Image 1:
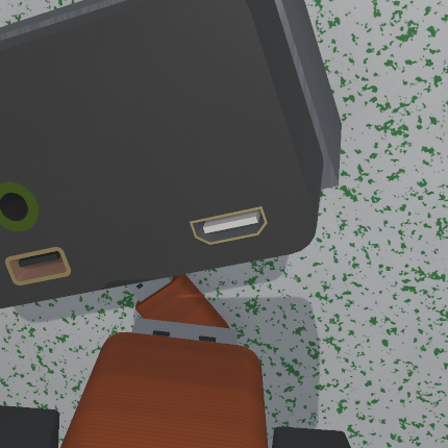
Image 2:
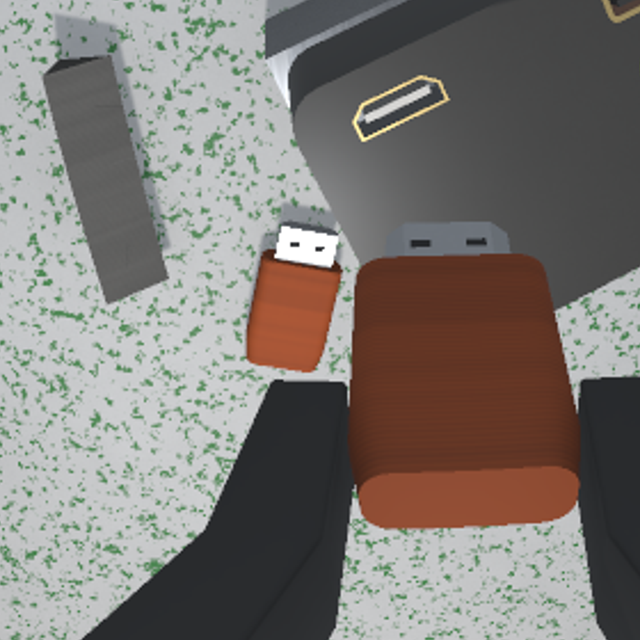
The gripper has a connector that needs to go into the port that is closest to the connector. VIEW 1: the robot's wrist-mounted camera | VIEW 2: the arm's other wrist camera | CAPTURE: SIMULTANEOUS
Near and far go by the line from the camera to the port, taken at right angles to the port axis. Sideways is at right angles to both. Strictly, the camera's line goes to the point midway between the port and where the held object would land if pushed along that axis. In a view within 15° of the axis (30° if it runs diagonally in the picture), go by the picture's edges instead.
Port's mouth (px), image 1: [229, 227]
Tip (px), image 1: [185, 338]
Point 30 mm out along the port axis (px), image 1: [197, 315]
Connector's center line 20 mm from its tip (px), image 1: [172, 418]
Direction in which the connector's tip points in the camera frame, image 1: [0.07, -0.07, 1.00]
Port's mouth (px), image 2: [398, 105]
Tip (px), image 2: [446, 237]
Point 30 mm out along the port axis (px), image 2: [431, 166]
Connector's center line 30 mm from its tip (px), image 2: [463, 427]
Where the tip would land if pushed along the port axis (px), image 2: [396, 133]
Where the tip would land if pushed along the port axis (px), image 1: [233, 206]
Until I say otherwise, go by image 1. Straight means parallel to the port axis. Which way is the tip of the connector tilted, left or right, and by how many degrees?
Left, 5 degrees
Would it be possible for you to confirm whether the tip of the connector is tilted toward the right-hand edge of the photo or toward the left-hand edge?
It is tilted toward the left-hand edge.
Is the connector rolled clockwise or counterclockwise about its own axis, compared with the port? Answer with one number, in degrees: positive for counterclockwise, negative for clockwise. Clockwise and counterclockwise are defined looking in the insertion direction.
-22
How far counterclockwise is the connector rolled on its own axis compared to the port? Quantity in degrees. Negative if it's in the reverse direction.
-22
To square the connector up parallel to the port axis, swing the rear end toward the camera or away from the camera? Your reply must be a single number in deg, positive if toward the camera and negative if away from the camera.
-14
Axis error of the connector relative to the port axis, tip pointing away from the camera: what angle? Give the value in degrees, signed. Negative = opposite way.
14
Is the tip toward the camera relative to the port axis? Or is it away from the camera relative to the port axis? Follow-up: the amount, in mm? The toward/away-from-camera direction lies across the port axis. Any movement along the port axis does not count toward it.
Toward, 4.6 mm
